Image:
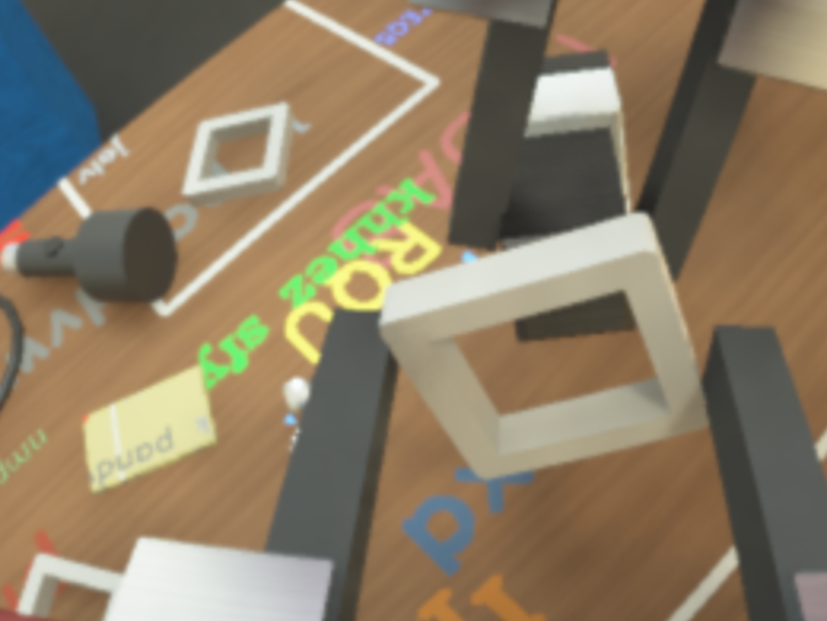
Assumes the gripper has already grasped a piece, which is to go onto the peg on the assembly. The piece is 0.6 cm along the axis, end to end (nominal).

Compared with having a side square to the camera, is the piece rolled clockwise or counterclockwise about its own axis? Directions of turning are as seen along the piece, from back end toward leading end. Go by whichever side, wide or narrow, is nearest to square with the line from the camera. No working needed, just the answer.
Counterclockwise

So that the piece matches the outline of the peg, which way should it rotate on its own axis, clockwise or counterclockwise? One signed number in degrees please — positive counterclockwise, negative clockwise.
-12

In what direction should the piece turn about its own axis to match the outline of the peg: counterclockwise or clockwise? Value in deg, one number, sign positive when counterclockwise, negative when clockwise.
-12

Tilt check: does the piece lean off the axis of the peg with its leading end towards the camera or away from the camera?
Towards

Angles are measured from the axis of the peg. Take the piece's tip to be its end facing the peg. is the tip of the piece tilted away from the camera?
no

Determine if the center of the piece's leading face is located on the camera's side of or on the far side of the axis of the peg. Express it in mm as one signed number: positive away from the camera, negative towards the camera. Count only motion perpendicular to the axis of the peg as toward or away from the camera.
-6

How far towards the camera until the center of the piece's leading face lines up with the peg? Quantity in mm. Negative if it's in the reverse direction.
-6

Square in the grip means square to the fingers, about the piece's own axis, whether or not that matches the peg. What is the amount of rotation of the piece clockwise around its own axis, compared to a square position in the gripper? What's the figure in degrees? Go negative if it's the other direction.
-23
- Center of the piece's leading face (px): [554, 341]
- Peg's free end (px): [572, 294]
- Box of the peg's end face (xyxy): [515, 247, 625, 339]
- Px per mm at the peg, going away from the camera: 5.8
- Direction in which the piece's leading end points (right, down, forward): [0.03, -0.63, 0.77]
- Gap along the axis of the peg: 18 mm
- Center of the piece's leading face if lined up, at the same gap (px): [578, 378]
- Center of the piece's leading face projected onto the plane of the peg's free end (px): [550, 260]
